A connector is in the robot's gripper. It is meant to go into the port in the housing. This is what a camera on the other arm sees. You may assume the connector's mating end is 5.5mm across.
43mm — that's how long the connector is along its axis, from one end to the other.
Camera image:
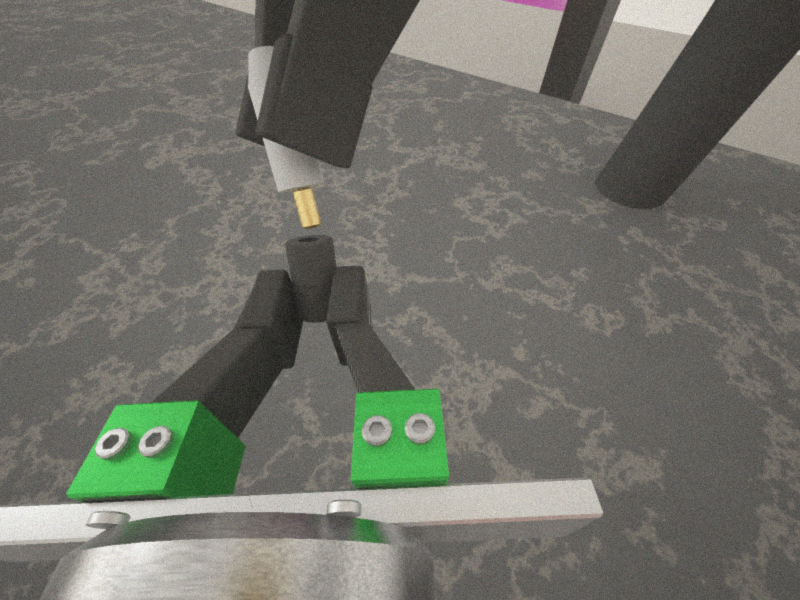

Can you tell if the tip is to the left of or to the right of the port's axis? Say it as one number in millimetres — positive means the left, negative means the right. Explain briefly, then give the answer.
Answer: Tip at [312, 227], port at [309, 239]
Gap along the axis ≈ 3.9 mm
Pushed straight in, it lands at [314, 241]
Its miss has a component of 5.1 px to the right
Scale that way ≈ 3.57 px/mm
Offset = 5.1 / 3.57 = 1.4 mm
=> -1.4
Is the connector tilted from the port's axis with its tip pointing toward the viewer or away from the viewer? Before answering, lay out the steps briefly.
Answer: If it were straight, the connector would be seen about 80° from end-on
It's seen about 88° from end-on
Its rear end leans 88 - 80 = 8° away from the viewer, so its tip points toward the viewer
=> toward
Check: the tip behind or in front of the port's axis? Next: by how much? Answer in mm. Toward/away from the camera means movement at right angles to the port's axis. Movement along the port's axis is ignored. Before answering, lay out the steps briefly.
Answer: Tip at [312, 227], port at [309, 239]
Gap along the axis ≈ 3.9 mm
Pushed straight in, it lands at [314, 241]
Its miss has a component of 2.4 px toward the viewer
Scale that way ≈ 0.74 px/mm
Offset = 2.4 / 0.74 = 3.2 mm
=> in front, 3.2 mm
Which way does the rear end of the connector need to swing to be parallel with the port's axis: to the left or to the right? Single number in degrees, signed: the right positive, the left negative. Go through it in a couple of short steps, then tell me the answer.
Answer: Tip at [312, 227]
30 mm back along its center line: [281, 112]
If it were straight, that would be at [294, 107]
The difference has a component of 14.0 px to the left
At about 4.11 px/mm, that's 14.0 / 4.11 = 3.4 mm
Its rear end leans asin(3.4 / 30) = 7° that way, so its tip points to the right
=> 7
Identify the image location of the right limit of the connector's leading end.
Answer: [319, 226]
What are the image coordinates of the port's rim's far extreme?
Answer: [308, 237]
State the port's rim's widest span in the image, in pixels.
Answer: 21 px
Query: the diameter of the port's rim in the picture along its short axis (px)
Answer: 4 px
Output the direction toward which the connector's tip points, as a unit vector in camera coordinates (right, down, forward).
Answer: [0.20, 0.94, 0.27]
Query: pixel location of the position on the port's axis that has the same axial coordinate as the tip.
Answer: [307, 226]
